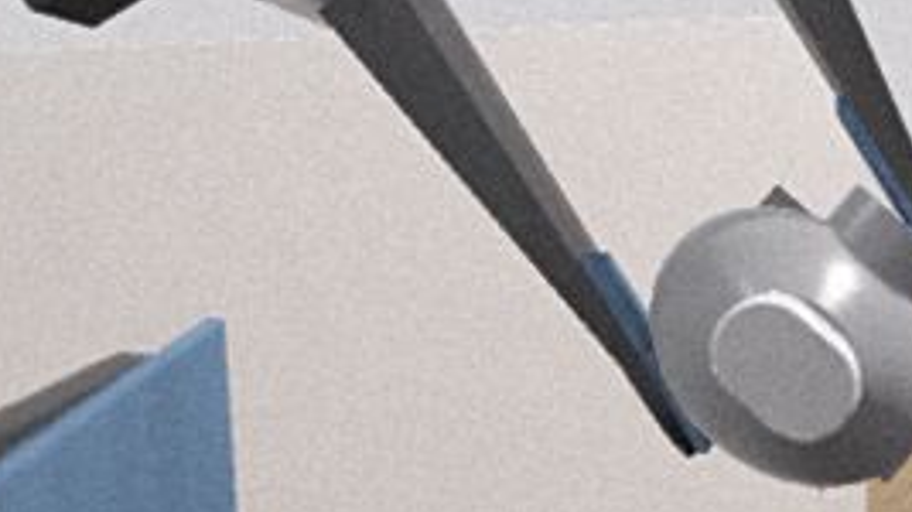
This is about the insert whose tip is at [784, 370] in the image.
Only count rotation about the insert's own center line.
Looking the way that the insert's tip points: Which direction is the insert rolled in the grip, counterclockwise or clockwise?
clockwise
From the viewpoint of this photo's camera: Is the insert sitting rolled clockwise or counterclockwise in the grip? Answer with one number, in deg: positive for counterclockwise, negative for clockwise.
17
